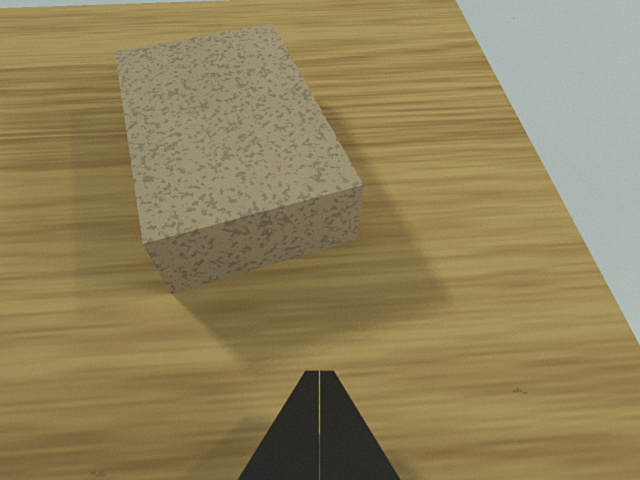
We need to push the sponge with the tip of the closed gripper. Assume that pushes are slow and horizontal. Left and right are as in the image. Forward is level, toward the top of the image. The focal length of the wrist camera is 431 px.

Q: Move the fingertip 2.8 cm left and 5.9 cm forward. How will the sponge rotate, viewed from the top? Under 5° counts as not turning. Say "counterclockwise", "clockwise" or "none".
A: none
